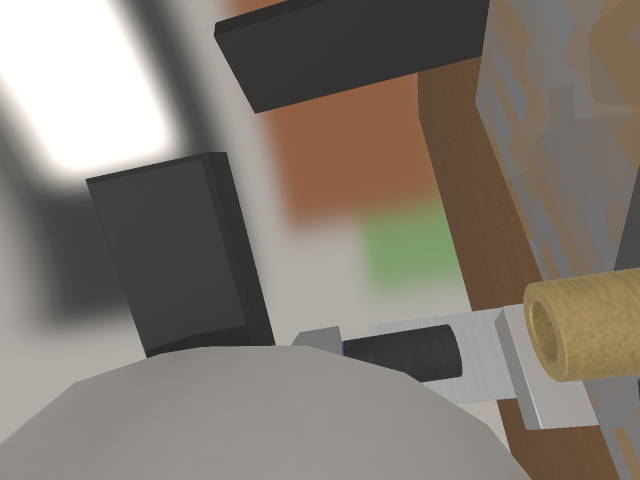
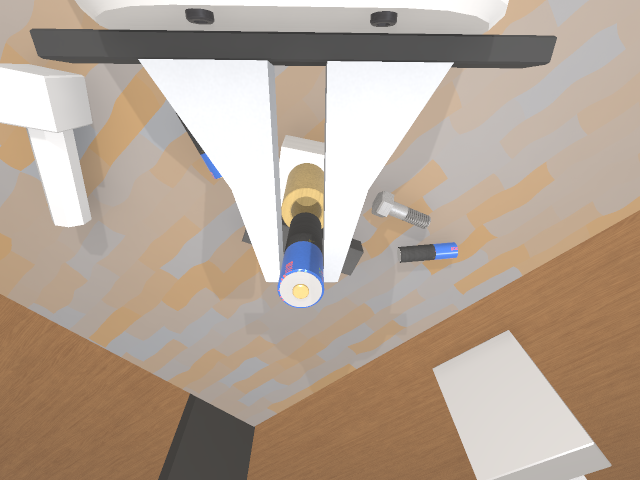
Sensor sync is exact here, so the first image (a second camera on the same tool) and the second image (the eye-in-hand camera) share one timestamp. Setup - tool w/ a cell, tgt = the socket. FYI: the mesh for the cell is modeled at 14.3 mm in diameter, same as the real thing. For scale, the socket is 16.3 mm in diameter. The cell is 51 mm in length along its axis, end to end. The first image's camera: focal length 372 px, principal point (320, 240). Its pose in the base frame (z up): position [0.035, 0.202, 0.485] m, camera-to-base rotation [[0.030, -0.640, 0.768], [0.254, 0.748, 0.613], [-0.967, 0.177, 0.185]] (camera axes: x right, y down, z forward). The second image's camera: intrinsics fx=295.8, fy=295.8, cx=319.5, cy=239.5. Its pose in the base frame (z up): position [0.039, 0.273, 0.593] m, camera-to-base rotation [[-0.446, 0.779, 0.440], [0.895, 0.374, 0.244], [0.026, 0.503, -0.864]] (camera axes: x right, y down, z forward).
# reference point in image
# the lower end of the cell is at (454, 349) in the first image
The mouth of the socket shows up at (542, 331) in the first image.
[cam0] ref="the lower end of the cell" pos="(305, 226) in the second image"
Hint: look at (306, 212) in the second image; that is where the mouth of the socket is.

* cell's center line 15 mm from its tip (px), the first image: (401, 358)
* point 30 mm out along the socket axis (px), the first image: (431, 344)
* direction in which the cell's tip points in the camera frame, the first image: [0.98, -0.19, -0.10]
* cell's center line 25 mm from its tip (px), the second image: (303, 252)
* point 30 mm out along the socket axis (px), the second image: (305, 240)
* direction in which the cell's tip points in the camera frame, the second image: [-0.01, -0.43, 0.90]
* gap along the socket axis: 24.2 mm
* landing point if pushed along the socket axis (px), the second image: (306, 205)
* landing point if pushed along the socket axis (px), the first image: (548, 338)

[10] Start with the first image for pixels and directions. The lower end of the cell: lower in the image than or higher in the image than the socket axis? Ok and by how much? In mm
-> 2.1 mm lower

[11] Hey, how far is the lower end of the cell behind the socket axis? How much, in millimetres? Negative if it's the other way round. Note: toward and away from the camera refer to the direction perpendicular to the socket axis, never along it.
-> -3.2

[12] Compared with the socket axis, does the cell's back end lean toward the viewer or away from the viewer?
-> toward

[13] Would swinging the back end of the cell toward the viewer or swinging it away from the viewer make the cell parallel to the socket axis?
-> away

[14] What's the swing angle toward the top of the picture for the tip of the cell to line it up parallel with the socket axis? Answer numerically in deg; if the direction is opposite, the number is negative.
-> -2

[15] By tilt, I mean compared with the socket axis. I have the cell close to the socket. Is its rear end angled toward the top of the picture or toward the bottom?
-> Bottom

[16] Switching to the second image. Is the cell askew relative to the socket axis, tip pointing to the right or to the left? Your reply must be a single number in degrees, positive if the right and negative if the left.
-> 1
